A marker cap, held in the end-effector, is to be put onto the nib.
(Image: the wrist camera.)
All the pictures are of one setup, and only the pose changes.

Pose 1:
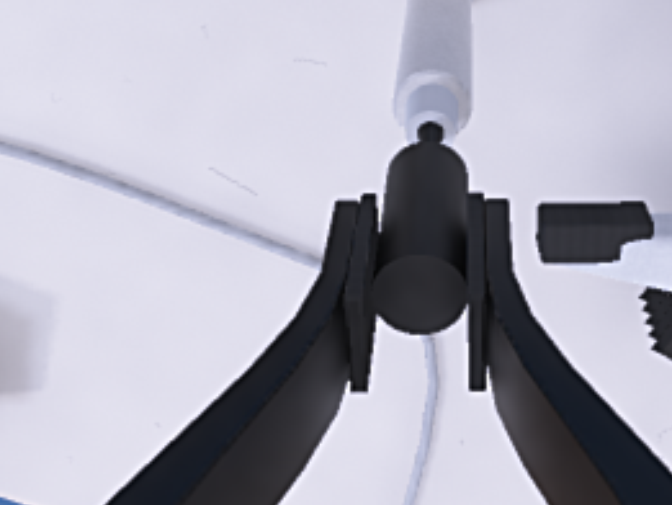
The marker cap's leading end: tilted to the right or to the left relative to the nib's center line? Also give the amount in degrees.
0°

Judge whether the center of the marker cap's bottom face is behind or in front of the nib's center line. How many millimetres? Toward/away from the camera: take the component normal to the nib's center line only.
0.0 mm

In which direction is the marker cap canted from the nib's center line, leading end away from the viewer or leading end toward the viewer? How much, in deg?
0°

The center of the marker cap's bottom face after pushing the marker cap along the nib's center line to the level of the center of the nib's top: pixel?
(429, 152)

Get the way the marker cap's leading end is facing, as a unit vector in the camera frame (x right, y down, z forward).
[-0.02, -0.41, 0.91]

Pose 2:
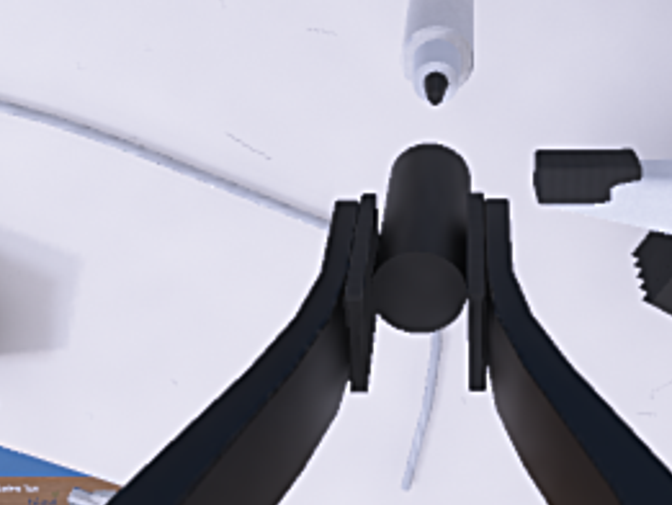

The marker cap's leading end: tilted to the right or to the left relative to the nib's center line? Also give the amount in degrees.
Right, 1°

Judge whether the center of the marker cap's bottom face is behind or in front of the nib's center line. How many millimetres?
Behind, 1.5 mm

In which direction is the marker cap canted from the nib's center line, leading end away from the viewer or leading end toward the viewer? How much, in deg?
Away, 1°

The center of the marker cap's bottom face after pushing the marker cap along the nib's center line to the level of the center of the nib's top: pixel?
(435, 106)

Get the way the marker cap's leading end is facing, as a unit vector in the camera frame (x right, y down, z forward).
[0.00, -0.39, 0.92]

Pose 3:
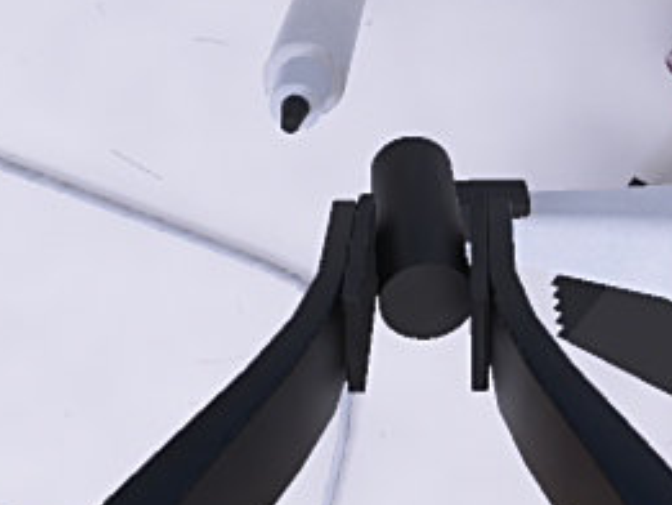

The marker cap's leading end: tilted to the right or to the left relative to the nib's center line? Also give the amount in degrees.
Left, 7°

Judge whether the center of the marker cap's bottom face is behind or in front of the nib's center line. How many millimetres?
Behind, 1.4 mm

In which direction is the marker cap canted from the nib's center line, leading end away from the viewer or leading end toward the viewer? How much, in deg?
Toward, 3°

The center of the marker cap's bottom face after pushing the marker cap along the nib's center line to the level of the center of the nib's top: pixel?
(412, 157)

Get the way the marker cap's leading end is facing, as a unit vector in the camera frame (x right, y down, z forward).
[-0.13, -0.48, 0.87]

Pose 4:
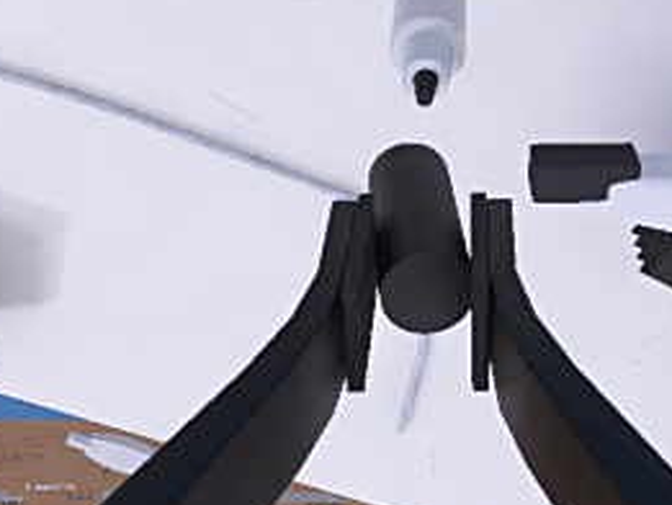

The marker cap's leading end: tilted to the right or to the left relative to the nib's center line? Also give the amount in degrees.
Left, 7°

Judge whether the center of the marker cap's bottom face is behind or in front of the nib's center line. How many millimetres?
Behind, 3.3 mm

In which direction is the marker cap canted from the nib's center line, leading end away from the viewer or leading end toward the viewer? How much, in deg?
Away, 7°

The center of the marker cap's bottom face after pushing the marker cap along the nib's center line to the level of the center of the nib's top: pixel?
(413, 116)

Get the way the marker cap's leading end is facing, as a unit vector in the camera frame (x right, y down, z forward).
[-0.15, -0.40, 0.90]

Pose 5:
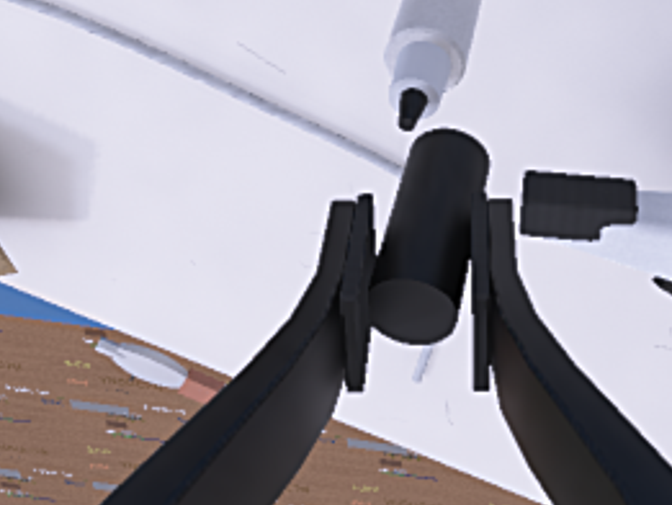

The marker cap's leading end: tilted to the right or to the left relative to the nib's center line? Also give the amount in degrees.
Right, 1°

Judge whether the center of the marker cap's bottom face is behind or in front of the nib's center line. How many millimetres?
Behind, 0.1 mm

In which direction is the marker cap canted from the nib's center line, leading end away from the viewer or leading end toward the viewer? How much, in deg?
0°

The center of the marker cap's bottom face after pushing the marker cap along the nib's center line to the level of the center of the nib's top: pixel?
(454, 137)

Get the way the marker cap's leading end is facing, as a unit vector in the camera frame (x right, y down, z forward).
[0.13, -0.58, 0.80]
